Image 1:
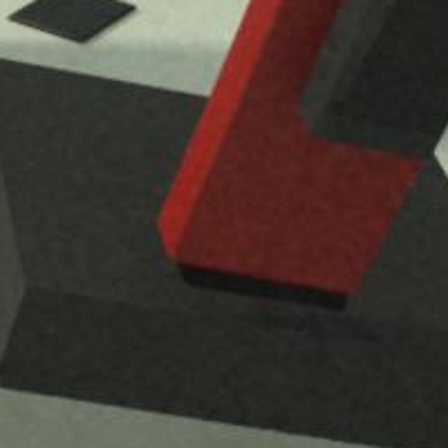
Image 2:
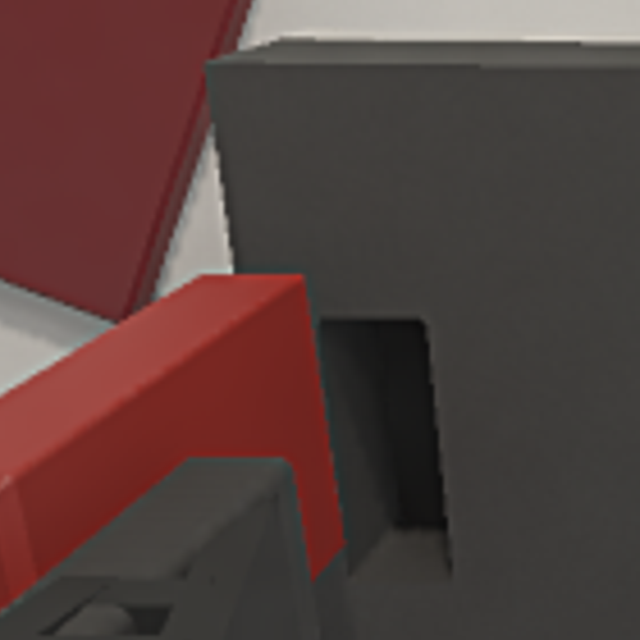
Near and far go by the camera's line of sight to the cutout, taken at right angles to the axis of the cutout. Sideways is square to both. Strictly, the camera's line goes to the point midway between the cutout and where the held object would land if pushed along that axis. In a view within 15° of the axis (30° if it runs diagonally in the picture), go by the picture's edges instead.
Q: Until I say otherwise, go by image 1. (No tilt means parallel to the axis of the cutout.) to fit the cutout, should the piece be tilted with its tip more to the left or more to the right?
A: right

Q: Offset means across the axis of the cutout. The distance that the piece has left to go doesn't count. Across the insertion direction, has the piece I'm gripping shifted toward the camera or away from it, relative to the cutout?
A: It has shifted toward the camera.

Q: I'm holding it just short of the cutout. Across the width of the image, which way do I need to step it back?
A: To the right.

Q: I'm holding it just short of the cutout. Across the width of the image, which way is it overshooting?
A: To the left.
